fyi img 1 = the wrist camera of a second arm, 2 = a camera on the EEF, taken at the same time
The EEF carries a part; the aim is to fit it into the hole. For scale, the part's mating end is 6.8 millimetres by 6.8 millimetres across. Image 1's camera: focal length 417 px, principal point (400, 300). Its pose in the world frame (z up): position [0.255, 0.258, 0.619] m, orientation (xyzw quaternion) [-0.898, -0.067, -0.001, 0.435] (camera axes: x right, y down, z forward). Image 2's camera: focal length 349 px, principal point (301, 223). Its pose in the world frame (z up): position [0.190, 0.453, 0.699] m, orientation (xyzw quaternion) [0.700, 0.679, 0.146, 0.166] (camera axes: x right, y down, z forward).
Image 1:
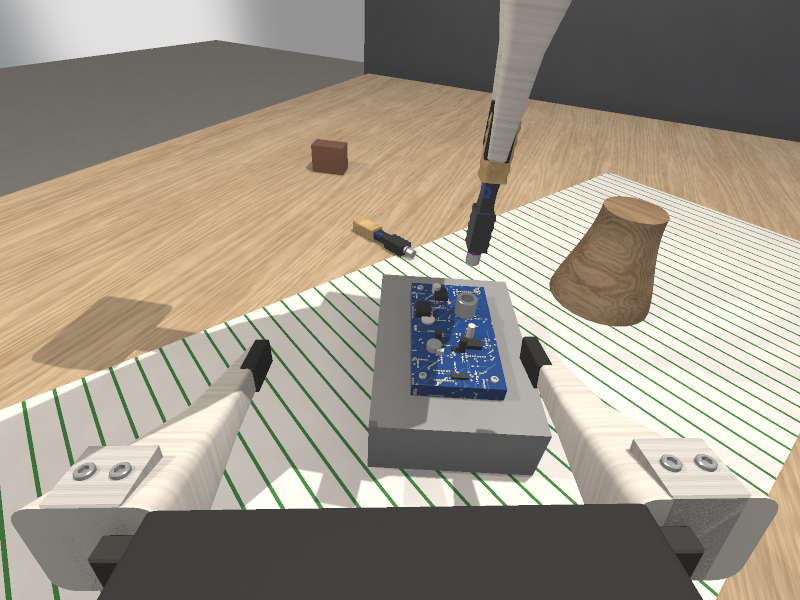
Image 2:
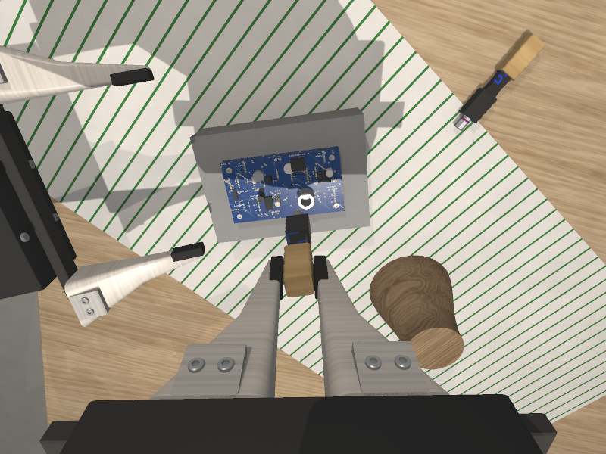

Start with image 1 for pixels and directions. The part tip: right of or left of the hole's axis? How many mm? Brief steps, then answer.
Tip at (472, 262), hole at (467, 298)
Gap along the axis ≈ 27.0 mm
Pushed straight in, it lands at (463, 302)
Its miss has a component of 2.6 px left
Scale that way ≈ 1.79 px/mm
Offset = 2.6 / 1.79 = 1.5 mm
So: 1.5 mm left

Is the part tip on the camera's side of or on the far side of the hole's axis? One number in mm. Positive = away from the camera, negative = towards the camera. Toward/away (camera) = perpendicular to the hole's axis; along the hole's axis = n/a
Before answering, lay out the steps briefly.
Image 1: tip at (472, 262), hole at (467, 298)
Image 2: tip at (298, 215), hole at (306, 201)
Let g be the gap along the axis, d the offset away from image 1's camera, and s the offset to the right in image 1
s ≈ -1.5 mm
In image 1 it looks 18.7 mm out along the axis: 0.8 g + 0.6 d = 18.7
In image 2 it looks -4.7 mm across the axis (right is positive): 1.0 d - 0.07 s = -4.7
Solving: g = 27.0 mm, d = -4.8 mm
So: -4.8

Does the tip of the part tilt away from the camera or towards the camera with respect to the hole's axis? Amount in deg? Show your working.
If it were straight, the part would be seen about 58° from end-on
It's seen about 60° from end-on
Its tail end leans 60 - 58 = 2° away from the camera, so its tip points towards the camera
So: 2° towards
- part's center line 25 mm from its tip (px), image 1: (482, 218)
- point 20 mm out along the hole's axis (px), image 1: (473, 269)
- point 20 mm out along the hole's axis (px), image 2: (305, 213)
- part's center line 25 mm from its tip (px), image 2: (298, 234)
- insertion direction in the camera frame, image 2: [0.02, -0.43, 0.90]
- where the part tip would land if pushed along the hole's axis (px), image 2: (299, 199)

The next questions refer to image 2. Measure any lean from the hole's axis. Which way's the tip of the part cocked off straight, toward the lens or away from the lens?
Toward

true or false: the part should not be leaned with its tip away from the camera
false

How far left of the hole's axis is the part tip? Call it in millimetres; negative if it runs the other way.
4.8
